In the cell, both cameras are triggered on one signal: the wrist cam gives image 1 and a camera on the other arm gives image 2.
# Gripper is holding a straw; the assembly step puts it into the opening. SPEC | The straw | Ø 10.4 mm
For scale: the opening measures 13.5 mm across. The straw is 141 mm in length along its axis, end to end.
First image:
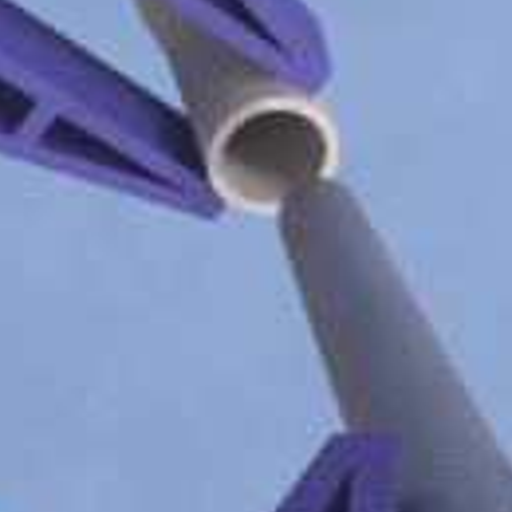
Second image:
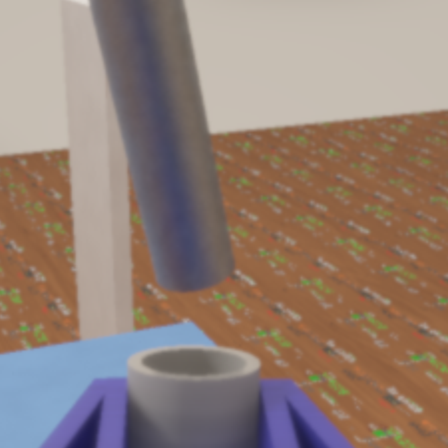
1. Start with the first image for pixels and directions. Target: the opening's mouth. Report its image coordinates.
(274, 157)

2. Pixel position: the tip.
(319, 219)

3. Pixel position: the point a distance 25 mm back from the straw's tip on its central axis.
(339, 262)

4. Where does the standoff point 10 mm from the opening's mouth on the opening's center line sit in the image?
(291, 198)

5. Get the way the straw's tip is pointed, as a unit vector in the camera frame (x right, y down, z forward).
[-0.14, -0.22, 0.97]

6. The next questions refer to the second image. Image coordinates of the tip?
(195, 270)

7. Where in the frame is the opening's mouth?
(193, 361)

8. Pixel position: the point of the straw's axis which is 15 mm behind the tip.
(172, 164)

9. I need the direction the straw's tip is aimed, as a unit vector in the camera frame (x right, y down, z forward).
[0.19, 0.83, 0.52]

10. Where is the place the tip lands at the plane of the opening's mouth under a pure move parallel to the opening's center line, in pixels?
(194, 353)

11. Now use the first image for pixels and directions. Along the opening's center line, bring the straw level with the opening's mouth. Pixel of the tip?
(299, 172)

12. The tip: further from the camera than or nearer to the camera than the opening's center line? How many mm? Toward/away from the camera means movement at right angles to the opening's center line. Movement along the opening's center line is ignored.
3.7 mm further

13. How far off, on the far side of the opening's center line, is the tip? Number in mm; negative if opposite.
3.7

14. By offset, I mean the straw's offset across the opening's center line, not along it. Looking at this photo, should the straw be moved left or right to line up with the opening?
It should be moved left.

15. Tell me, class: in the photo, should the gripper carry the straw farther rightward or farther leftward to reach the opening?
It should carry it farther leftward.

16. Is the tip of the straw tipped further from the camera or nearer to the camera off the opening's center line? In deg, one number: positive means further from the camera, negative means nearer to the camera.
23

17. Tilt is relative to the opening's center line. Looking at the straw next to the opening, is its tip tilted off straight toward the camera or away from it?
Its tip is tilted off away from the camera.
